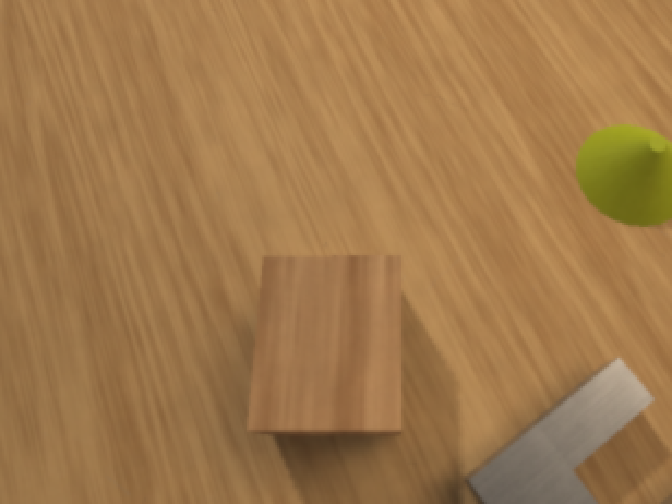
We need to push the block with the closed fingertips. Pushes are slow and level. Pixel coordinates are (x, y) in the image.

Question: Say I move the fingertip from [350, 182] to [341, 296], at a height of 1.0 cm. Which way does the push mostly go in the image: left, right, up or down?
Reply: down

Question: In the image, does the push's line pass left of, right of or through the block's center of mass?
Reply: Through it

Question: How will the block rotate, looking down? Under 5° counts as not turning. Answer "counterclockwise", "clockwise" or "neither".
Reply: neither
